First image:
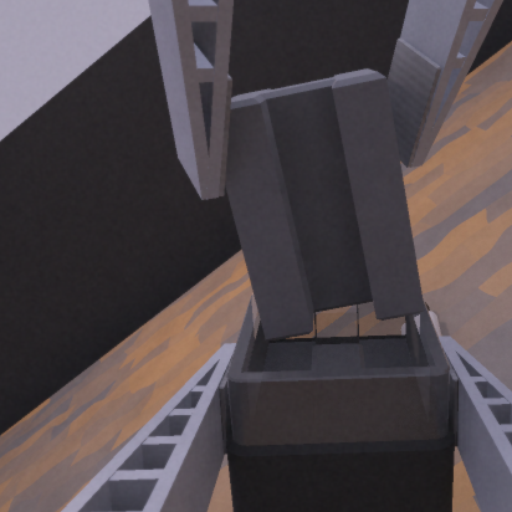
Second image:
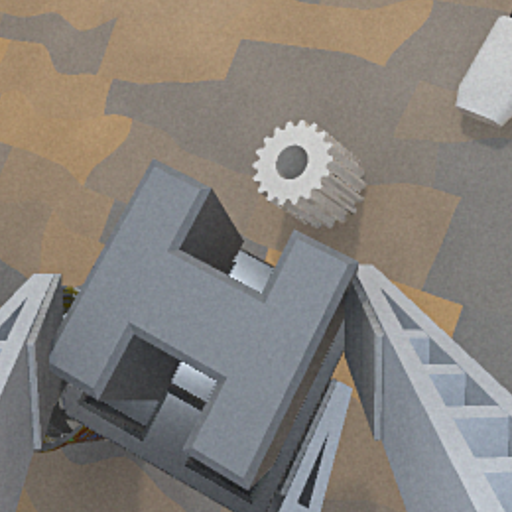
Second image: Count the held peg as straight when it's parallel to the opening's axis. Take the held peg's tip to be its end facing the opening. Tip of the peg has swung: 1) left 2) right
2
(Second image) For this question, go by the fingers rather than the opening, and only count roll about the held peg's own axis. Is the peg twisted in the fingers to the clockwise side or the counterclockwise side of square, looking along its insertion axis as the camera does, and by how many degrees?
the clockwise side, 30 degrees
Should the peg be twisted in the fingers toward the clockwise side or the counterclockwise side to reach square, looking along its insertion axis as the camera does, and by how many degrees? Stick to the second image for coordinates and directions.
the counterclockwise side, 30 degrees
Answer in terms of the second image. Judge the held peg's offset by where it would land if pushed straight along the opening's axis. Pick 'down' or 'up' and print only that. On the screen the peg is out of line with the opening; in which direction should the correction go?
down
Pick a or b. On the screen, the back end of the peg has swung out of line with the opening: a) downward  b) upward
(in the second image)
b
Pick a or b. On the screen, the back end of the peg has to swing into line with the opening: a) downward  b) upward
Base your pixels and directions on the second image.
a
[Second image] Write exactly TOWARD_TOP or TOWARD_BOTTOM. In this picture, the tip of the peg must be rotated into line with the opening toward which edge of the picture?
TOWARD_TOP
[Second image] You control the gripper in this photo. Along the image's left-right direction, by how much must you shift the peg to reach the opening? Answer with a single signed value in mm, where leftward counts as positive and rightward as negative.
+4.7 mm
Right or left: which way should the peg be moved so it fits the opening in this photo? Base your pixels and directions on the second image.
left
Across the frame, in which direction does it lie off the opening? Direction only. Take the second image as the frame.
right
